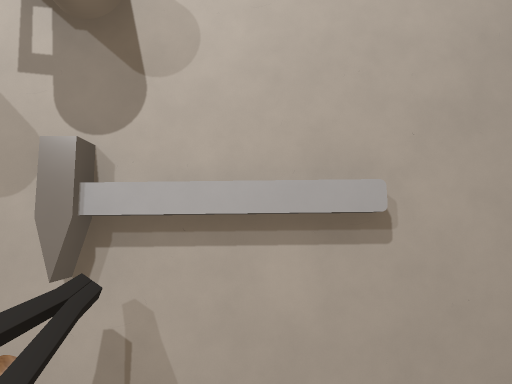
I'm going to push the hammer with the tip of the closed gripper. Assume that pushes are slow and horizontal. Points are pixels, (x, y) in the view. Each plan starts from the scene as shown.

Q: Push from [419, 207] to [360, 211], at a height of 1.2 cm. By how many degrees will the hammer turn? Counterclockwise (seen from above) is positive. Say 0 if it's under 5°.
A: 0

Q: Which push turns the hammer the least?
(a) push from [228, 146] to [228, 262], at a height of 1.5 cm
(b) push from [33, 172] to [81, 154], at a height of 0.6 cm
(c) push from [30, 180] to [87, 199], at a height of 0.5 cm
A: (c)

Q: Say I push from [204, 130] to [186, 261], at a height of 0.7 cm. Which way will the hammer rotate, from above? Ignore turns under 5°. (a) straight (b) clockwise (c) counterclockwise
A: b

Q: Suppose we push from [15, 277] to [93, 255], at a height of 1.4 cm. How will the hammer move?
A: It slides, and turns counterclockwise by about 25° (seen from above).

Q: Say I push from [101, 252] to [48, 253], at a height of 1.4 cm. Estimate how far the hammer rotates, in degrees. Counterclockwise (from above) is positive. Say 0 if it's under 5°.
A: -23

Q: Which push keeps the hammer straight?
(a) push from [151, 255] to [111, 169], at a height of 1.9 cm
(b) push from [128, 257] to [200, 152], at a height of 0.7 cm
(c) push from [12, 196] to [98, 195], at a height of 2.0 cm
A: (c)
